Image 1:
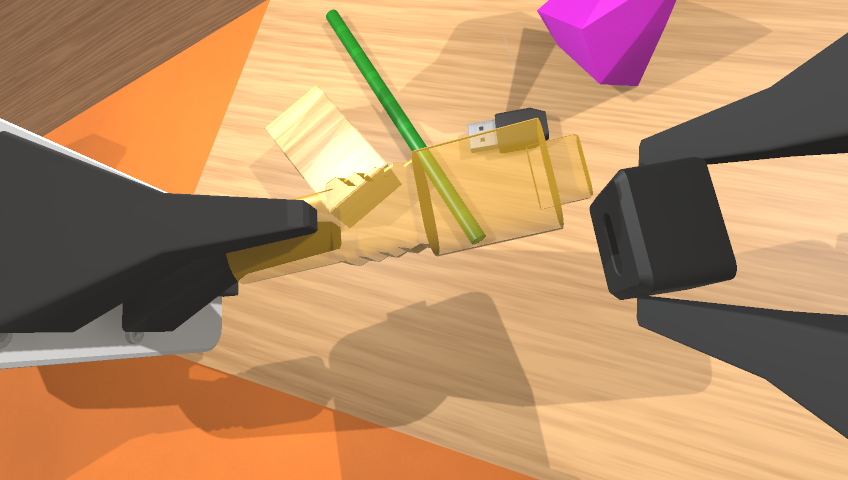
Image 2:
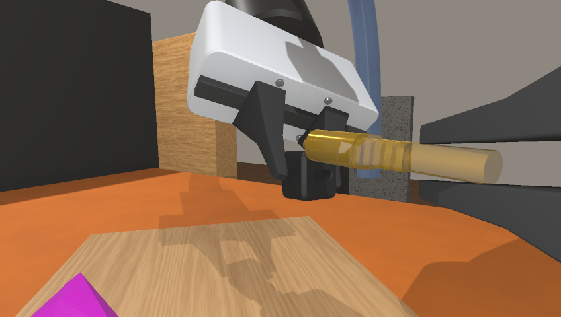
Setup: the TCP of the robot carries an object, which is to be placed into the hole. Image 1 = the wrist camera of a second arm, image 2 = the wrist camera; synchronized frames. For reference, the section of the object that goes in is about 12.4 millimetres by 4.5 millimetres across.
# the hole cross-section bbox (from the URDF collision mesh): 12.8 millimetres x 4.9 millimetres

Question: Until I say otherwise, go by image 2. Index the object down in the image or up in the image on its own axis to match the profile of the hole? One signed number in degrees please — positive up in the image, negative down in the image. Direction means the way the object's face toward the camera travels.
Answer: -1
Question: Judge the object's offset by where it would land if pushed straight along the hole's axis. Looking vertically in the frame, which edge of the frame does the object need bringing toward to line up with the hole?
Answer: The bottom edge
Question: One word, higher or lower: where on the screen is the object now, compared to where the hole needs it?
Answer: higher
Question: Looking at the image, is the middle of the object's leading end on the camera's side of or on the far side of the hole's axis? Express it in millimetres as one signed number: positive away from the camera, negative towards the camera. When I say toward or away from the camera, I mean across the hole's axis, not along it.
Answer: -13.2
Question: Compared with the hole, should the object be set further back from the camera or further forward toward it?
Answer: Further back
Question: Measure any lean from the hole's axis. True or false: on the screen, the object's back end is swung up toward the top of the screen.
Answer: False
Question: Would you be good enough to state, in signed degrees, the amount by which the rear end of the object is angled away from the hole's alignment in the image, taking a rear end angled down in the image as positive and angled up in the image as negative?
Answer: +7°
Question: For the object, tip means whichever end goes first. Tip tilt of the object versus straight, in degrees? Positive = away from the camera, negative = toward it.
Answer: -2°
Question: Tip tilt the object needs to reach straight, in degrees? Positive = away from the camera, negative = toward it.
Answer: +2°
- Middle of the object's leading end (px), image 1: (584, 165)
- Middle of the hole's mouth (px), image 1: (612, 243)
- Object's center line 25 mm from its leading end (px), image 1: (451, 197)
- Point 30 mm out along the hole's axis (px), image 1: (467, 268)
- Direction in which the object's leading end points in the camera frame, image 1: [0.96, -0.22, -0.19]
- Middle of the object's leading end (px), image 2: (312, 144)
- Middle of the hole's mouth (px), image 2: (322, 175)
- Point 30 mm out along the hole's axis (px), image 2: (375, 178)
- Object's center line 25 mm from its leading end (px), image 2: (357, 150)
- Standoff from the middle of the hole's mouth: 6.0 mm
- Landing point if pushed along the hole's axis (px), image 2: (303, 144)
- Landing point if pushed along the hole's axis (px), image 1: (618, 159)
